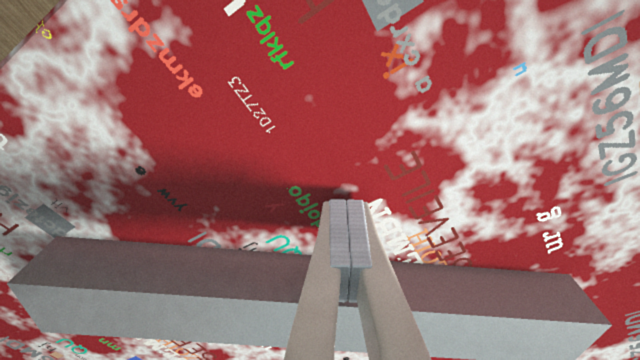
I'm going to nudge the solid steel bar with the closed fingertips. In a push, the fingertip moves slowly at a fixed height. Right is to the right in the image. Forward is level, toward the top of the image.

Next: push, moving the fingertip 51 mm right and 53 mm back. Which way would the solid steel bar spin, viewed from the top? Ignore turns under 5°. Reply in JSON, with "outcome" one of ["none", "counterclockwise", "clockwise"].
{"outcome": "clockwise"}
